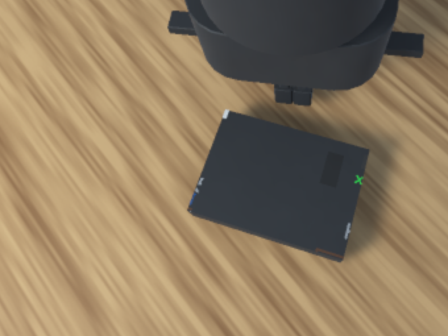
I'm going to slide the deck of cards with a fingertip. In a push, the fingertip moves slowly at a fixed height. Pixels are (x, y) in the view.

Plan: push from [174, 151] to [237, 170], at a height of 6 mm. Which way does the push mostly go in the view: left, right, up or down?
right

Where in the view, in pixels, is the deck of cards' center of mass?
[280, 183]

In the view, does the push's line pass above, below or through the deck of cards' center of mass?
Through it

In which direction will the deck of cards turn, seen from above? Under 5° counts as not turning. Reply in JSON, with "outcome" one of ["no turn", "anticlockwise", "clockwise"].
{"outcome": "no turn"}
